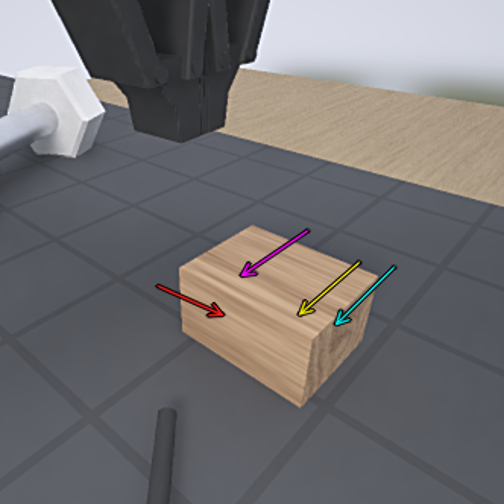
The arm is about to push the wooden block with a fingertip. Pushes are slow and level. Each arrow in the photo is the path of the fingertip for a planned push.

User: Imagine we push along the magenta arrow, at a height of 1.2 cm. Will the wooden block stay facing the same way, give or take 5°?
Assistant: No

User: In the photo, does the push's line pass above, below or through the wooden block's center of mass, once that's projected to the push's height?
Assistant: Above it

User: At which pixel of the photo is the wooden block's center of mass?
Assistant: (273, 305)

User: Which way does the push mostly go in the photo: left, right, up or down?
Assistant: left
